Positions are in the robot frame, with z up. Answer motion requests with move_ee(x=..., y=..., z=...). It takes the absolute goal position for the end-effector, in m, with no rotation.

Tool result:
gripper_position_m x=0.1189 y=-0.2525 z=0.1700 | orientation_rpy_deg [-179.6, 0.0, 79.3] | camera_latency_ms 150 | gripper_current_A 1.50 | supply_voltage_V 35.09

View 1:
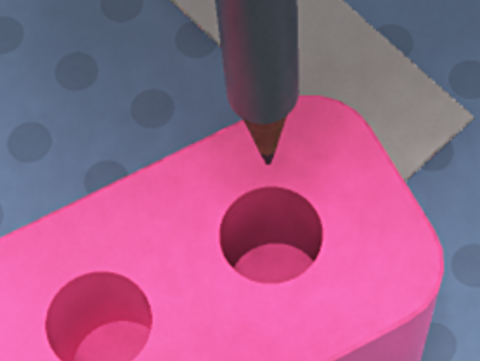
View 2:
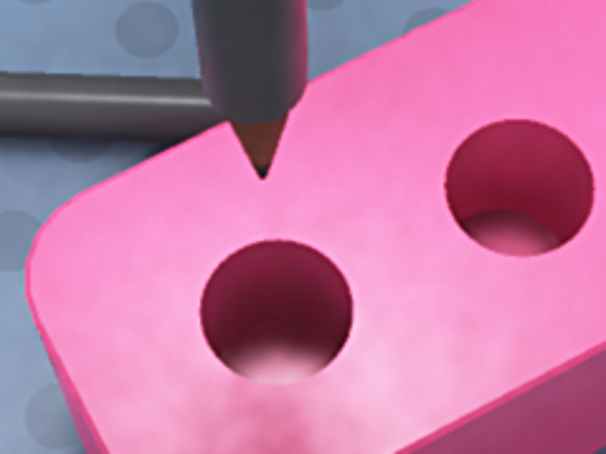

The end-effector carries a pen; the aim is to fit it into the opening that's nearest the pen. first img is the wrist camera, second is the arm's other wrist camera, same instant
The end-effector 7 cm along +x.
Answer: move_ee(x=0.1889, y=-0.2525, z=0.1700)
